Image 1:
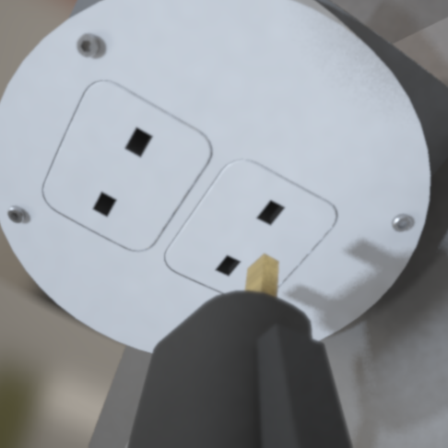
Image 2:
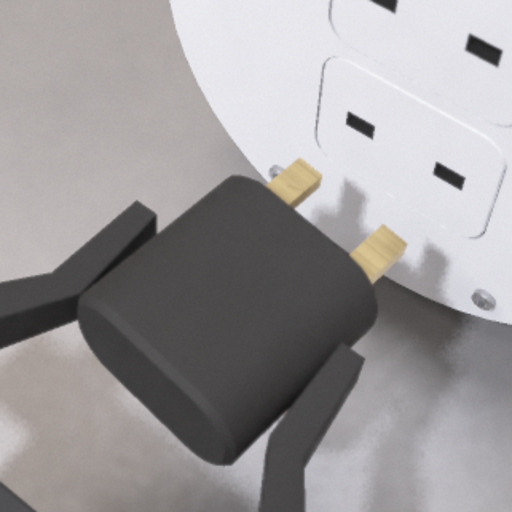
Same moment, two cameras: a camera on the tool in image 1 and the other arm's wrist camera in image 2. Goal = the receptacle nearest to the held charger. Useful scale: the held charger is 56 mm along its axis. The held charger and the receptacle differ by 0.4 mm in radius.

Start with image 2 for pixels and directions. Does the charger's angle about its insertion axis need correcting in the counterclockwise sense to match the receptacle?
Yes.
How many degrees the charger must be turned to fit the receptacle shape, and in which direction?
3° counterclockwise
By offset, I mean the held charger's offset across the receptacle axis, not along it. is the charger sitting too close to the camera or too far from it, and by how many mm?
too close to the camera, 3.8 mm
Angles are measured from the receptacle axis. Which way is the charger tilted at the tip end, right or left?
Right
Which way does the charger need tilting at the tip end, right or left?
Left
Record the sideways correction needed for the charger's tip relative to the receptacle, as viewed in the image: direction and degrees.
Left, 7°
